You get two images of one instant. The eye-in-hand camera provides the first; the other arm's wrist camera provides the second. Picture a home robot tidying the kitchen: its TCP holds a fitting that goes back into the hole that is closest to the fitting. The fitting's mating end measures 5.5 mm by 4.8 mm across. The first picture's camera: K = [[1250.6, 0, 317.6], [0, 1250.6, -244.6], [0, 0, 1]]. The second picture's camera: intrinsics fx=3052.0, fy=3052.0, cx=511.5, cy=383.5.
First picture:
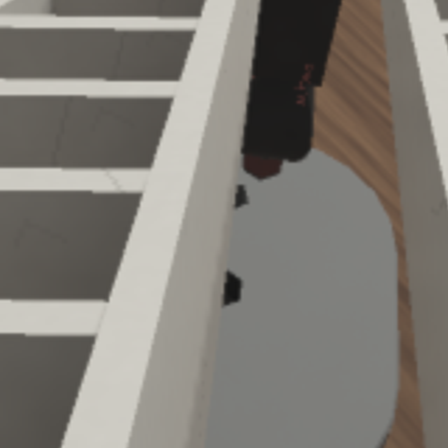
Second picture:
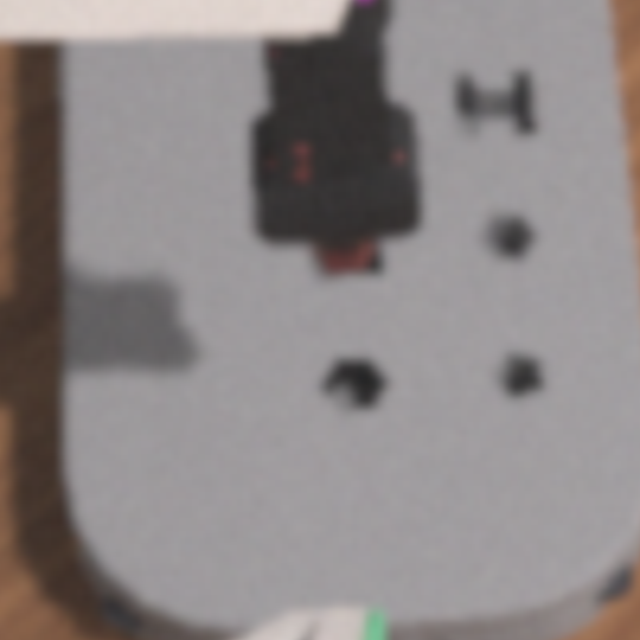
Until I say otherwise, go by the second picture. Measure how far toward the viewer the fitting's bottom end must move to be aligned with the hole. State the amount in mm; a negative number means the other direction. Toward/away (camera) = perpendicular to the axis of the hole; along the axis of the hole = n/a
-1

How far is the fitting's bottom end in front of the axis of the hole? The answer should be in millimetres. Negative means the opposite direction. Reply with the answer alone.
1

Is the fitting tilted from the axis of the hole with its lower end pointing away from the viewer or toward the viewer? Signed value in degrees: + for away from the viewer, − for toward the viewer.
-1

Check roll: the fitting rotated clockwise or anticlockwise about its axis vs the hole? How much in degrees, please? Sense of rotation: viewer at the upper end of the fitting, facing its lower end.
0°

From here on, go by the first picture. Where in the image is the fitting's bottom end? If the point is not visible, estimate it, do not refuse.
(260,166)

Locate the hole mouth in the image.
(220,287)

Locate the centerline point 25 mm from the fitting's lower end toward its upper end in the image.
(293,16)

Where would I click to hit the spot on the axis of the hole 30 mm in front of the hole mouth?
(258,129)

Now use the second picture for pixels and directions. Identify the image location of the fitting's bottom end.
(342,257)

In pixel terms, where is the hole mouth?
(354,384)

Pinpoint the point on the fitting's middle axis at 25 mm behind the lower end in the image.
(328,82)

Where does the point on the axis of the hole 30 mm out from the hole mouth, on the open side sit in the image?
(343,207)

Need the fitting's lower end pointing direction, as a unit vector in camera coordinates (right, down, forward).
[0.00, 0.51, 0.86]

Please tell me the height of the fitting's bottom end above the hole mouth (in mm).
24 mm

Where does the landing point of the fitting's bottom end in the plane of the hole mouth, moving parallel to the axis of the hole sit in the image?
(351,397)

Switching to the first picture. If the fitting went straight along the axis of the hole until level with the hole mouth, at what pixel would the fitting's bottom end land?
(230,291)
